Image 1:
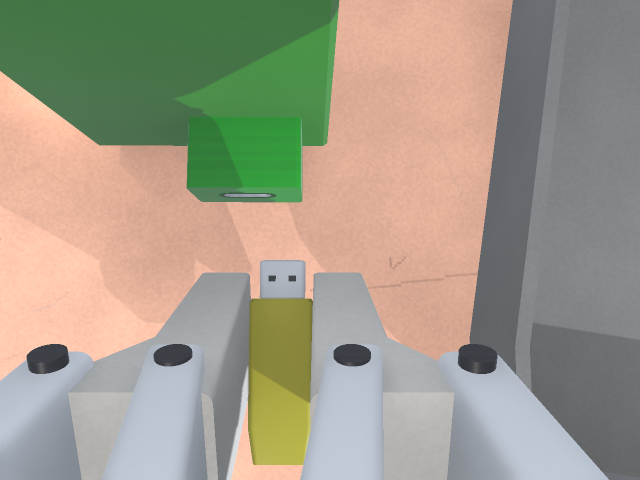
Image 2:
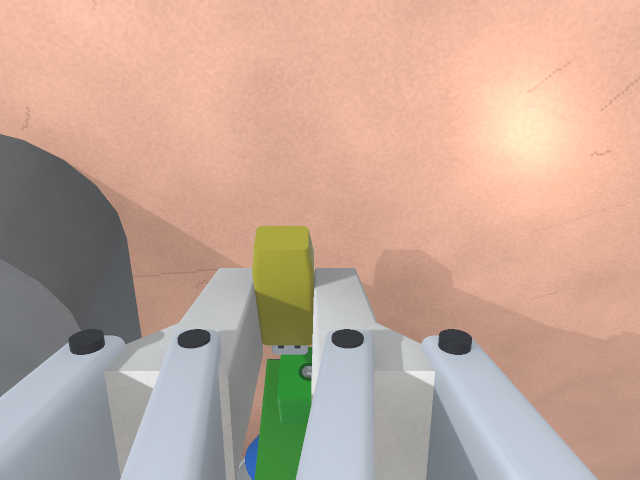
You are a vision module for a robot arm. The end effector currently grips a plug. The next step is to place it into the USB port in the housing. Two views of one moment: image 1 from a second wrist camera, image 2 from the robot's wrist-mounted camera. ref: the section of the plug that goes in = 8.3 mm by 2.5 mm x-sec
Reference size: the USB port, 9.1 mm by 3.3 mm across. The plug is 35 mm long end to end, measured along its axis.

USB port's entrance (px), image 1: (247, 195)
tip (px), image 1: (282, 260)
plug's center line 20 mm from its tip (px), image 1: (281, 371)
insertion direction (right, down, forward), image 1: [0.00, -0.99, 0.11]
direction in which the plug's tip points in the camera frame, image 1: [0.00, -0.99, 0.11]
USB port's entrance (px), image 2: (320, 371)
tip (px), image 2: (290, 350)
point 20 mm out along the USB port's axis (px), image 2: (320, 322)
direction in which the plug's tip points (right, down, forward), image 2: [0.00, 0.73, 0.69]
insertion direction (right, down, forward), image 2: [0.00, 0.73, 0.69]
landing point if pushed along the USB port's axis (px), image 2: (292, 380)
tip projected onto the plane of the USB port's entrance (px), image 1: (283, 193)

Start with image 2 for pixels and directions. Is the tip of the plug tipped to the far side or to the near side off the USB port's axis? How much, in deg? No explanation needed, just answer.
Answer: 0°

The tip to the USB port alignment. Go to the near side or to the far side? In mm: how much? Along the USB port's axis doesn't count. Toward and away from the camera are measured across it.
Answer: 1.9 mm to the far side

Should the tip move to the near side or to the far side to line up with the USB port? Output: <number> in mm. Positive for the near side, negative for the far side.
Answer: -1.9

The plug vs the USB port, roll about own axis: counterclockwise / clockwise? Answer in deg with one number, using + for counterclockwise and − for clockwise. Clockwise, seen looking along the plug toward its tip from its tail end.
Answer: 1

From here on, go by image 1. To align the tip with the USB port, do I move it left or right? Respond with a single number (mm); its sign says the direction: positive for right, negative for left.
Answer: -6.6

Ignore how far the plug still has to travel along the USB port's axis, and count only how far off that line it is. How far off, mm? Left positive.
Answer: -6.6 mm
